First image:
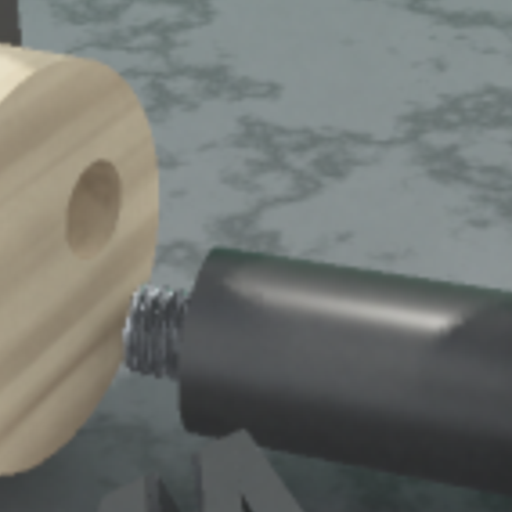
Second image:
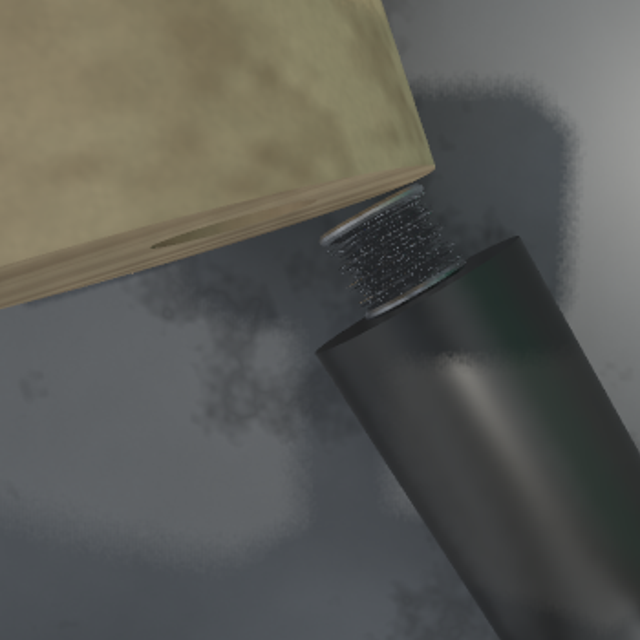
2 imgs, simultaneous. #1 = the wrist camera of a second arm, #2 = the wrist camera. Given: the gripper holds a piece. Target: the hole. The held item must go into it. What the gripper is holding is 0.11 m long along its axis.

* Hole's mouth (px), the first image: (94, 209)
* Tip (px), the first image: (136, 326)
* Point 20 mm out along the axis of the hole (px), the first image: (202, 235)
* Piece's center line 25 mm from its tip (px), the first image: (278, 351)
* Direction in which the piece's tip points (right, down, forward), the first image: [-0.93, -0.10, 0.34]
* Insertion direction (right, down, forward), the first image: [-0.84, -0.14, 0.53]
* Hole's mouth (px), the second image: (236, 223)
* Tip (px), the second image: (369, 210)
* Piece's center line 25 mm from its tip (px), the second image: (465, 371)
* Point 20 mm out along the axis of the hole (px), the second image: (306, 406)
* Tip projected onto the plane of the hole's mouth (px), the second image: (364, 198)
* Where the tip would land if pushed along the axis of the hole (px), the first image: (128, 324)
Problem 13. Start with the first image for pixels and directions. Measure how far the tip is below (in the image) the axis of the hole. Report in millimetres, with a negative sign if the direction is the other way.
17.0
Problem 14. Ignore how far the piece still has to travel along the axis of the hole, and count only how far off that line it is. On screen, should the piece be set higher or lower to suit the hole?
higher
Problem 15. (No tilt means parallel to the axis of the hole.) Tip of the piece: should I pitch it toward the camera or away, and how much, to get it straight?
Away, 11°
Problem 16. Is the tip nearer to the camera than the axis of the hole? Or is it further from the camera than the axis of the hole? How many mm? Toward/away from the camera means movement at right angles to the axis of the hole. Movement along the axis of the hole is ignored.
20.8 mm further
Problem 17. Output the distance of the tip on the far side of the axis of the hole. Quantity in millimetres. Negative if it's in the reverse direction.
20.8
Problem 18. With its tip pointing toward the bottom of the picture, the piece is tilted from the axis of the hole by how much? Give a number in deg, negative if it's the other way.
5
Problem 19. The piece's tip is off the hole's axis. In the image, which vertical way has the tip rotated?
Down
